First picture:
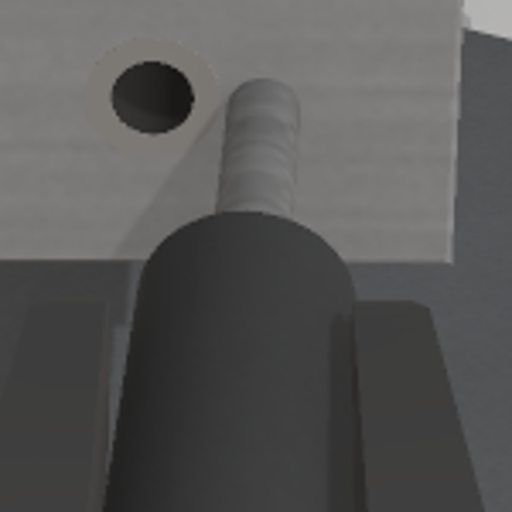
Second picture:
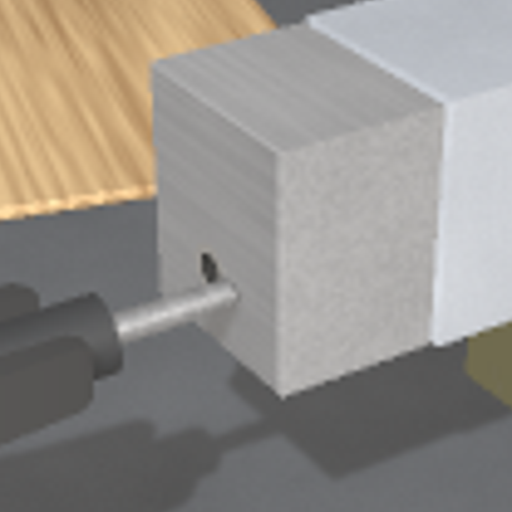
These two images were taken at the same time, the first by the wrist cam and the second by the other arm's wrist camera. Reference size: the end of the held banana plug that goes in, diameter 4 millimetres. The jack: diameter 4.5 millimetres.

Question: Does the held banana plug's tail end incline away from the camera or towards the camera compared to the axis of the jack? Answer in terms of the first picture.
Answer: Away
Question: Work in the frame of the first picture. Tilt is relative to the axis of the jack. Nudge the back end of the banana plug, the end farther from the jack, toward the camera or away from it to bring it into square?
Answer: Toward the camera
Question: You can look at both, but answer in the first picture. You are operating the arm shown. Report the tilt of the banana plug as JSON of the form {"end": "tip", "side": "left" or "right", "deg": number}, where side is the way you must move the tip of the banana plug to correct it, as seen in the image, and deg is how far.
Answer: {"end": "tip", "side": "left", "deg": 3.1}
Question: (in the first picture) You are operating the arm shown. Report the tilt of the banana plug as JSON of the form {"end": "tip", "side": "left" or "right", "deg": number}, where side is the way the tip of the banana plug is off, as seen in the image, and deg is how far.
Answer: {"end": "tip", "side": "right", "deg": 3.1}
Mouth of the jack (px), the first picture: (152, 97)
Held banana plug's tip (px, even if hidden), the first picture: (264, 104)
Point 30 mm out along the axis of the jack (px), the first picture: (129, 442)
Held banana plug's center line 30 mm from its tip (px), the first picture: (231, 470)
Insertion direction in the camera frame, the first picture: [-0.01, -0.35, 0.94]
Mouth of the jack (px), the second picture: (210, 269)
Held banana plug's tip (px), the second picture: (233, 291)
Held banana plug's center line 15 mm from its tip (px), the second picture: (126, 326)
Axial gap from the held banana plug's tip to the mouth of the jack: 0.2 mm
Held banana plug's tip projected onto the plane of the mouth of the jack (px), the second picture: (234, 291)
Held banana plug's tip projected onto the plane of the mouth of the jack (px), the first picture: (264, 102)
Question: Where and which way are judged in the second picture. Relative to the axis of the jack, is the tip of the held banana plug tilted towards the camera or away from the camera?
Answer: Towards
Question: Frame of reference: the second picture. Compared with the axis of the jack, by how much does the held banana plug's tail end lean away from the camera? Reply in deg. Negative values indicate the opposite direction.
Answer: 3.7
